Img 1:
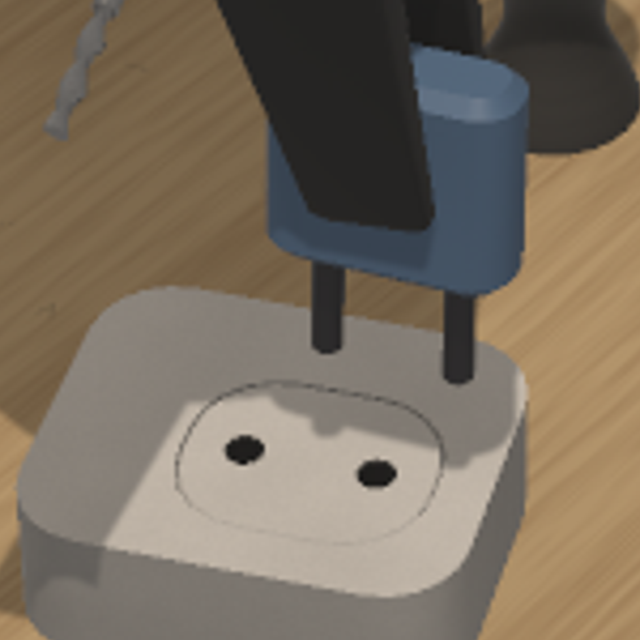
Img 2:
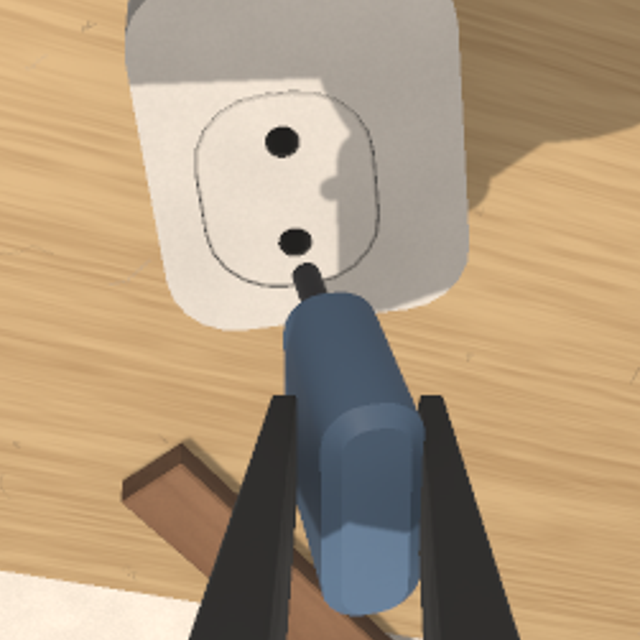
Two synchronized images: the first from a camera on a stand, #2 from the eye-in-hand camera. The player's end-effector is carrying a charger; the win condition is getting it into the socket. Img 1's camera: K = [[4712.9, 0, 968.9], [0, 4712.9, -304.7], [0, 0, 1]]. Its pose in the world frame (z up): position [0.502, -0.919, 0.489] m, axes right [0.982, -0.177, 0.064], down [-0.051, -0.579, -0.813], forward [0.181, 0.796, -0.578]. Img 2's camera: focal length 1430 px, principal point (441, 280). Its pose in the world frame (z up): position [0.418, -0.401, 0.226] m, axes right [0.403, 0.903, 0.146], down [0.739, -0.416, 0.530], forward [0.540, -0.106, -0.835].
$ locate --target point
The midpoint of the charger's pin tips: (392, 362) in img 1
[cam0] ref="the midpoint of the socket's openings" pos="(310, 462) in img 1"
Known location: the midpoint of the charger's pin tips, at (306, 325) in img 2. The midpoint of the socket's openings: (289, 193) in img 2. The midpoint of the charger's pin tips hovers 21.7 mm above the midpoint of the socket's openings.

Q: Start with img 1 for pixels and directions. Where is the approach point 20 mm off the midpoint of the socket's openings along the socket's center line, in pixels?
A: (307, 356)

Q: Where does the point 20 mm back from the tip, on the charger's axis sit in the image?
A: (395, 242)

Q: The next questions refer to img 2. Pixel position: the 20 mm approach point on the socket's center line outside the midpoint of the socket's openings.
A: (296, 255)

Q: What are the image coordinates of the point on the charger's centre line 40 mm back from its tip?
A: (361, 482)

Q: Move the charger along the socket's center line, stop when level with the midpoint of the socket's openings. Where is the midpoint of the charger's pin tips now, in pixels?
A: (297, 254)

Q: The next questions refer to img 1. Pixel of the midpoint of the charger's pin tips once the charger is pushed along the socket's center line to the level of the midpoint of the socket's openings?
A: (393, 476)

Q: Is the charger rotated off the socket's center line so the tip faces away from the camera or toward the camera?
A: toward

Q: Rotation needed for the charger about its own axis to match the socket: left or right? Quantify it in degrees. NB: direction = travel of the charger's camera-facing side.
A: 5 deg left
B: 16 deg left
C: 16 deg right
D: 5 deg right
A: D

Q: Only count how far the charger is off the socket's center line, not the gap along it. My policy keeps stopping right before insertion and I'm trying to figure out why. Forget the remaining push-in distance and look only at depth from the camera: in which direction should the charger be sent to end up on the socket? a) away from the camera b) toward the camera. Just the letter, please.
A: a

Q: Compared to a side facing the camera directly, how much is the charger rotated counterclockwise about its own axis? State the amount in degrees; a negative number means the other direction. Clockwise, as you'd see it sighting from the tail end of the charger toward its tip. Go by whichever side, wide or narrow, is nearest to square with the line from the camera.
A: -21

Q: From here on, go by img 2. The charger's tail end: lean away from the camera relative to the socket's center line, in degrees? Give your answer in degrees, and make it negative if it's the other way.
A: -1
